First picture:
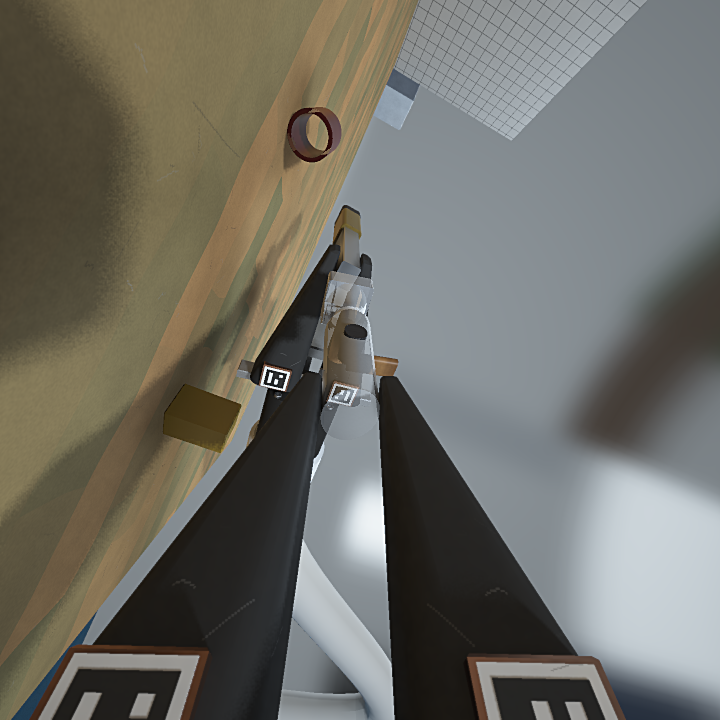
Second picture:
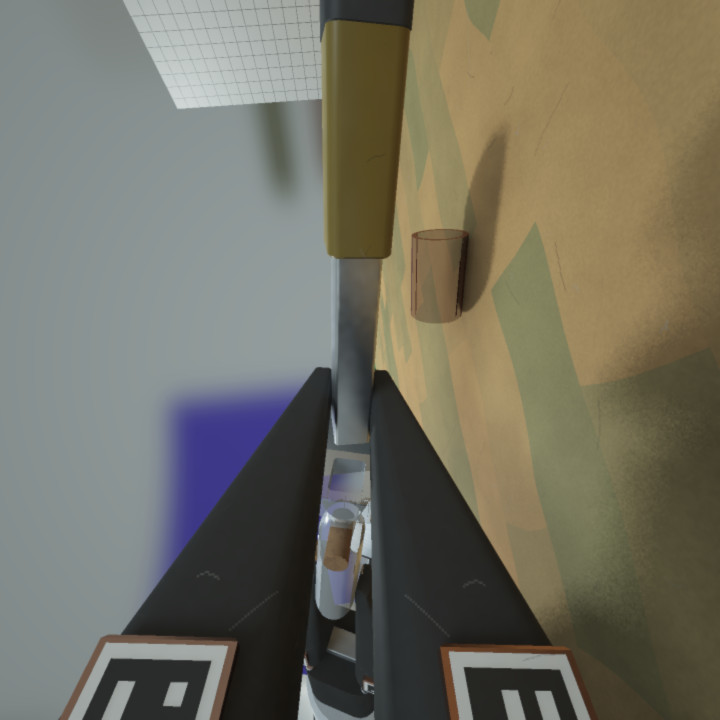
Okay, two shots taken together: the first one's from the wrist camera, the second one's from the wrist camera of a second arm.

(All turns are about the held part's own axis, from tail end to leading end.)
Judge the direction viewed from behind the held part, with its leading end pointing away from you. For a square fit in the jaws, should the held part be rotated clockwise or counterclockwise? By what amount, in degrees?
Counterclockwise, 11.6°
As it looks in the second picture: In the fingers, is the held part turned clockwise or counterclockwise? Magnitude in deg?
Counterclockwise, 11.6°
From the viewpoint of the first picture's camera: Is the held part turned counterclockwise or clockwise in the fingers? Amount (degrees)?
Clockwise, 11.6°
